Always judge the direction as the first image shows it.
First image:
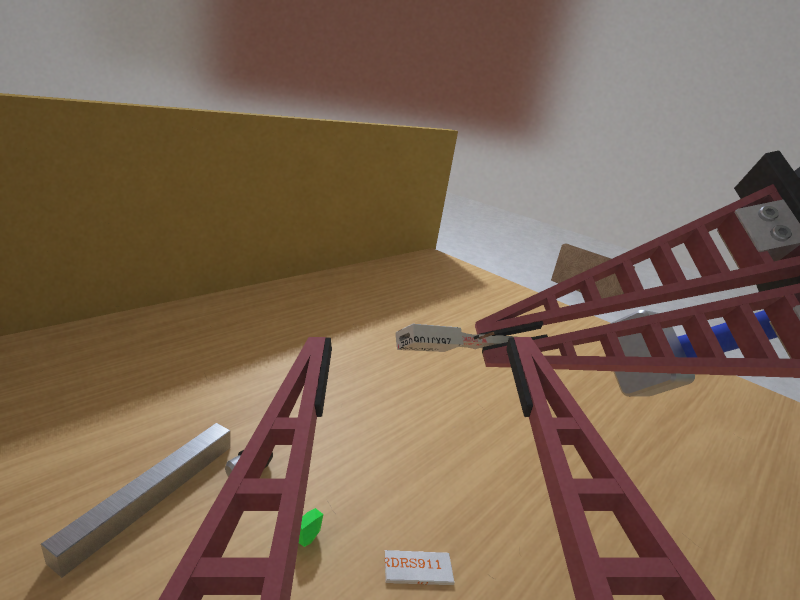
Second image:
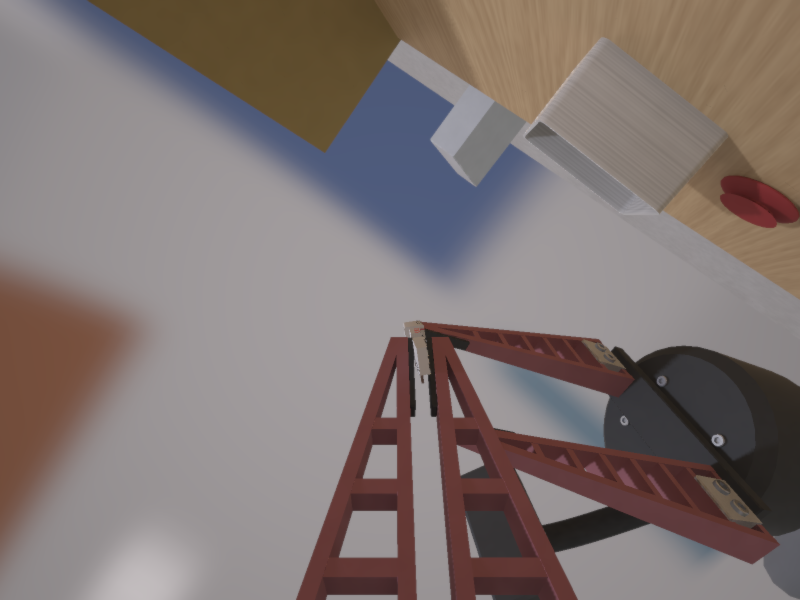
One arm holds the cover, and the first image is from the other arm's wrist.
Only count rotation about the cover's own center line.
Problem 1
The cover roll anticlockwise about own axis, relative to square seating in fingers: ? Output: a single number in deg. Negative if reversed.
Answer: -8
